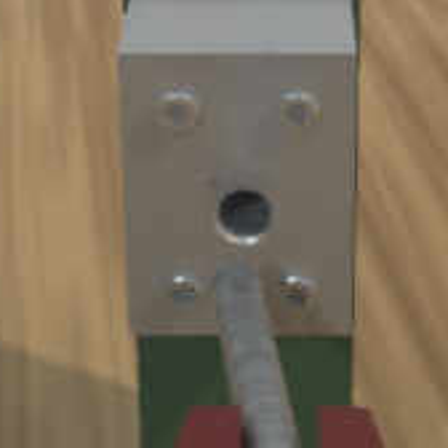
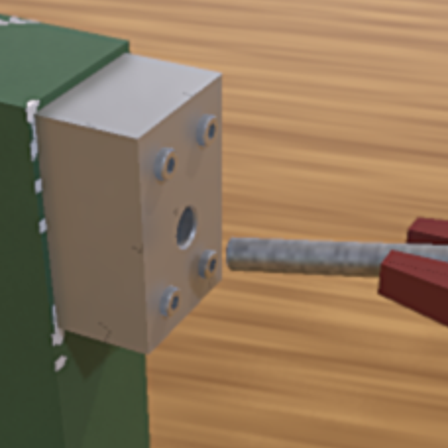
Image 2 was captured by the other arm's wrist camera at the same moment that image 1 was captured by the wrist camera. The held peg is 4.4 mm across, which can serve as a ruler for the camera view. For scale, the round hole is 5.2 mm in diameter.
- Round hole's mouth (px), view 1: (244, 217)
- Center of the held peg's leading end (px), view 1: (234, 280)
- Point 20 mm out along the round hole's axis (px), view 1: (238, 368)
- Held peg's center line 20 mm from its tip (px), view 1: (263, 419)
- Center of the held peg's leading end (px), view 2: (230, 254)
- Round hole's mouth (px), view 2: (187, 227)
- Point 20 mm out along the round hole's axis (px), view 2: (324, 263)
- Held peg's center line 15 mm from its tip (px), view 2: (340, 259)
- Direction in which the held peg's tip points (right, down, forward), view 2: [-0.94, -0.10, 0.31]
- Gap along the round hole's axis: 6.9 mm
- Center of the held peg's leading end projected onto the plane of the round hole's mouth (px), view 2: (184, 241)
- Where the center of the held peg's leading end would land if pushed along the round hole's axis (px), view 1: (236, 233)

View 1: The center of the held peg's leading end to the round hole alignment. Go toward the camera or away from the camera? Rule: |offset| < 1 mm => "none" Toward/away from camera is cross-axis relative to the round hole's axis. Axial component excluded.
Toward

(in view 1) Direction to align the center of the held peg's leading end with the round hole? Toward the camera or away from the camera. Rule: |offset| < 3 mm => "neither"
neither

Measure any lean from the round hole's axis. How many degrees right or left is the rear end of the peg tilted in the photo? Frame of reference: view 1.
7.9° right.

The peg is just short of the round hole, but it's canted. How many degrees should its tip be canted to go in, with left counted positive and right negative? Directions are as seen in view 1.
-7.9°

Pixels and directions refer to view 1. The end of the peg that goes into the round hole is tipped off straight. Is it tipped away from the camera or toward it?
away

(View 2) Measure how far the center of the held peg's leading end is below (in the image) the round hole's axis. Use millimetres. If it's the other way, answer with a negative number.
1.9

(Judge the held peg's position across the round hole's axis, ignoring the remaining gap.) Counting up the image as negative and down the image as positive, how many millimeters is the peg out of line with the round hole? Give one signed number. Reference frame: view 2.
+1.9 mm

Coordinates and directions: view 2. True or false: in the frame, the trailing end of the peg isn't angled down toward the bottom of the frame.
True
